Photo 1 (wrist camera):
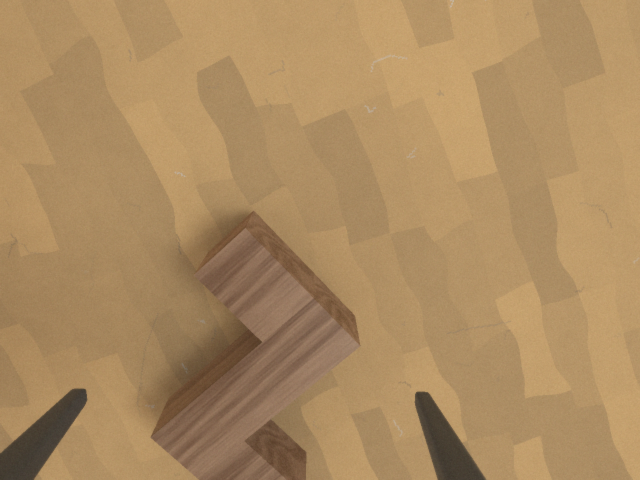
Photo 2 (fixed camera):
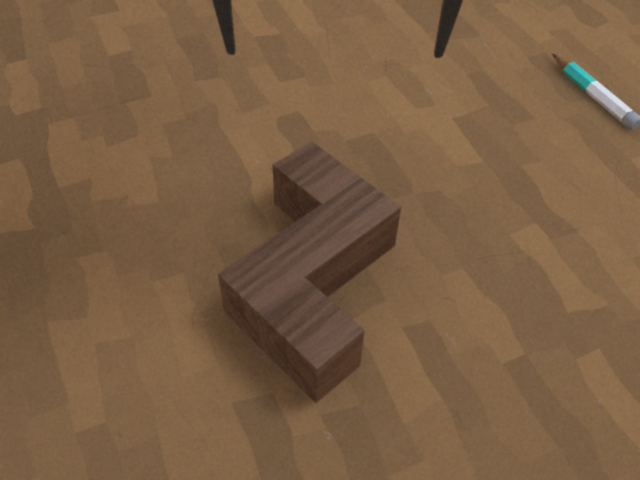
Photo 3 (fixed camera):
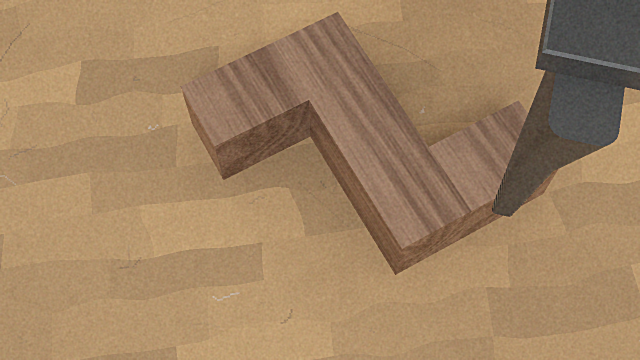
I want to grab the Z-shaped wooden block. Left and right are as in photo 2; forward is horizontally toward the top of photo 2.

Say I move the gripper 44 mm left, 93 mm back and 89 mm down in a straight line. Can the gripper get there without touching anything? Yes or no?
No
